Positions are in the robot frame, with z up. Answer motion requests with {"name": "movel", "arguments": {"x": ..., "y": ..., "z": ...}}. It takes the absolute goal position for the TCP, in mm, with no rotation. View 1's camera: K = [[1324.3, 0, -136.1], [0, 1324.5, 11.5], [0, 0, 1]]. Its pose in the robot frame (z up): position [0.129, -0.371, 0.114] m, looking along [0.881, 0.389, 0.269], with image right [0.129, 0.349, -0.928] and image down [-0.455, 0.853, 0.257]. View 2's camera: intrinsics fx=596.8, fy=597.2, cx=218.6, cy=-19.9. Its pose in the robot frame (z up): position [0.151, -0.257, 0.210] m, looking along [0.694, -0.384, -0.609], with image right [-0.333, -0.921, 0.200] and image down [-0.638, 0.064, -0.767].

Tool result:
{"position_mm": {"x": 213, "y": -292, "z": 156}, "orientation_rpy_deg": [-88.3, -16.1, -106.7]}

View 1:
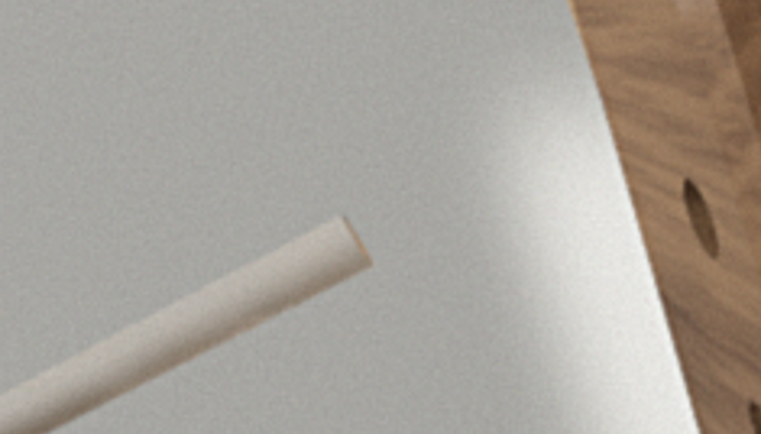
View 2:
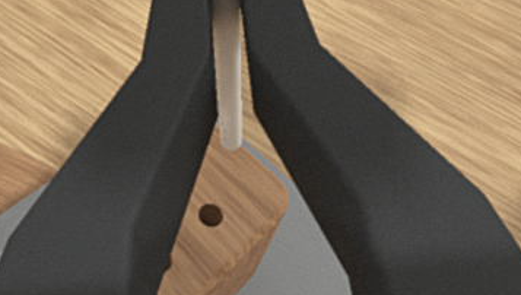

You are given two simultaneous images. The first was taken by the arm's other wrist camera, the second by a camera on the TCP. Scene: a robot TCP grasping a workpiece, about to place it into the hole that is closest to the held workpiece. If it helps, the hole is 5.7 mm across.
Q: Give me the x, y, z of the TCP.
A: {"x": 213, "y": -292, "z": 156}

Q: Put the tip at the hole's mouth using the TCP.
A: {"name": "movel", "arguments": {"x": 209, "y": -291, "z": 134}}
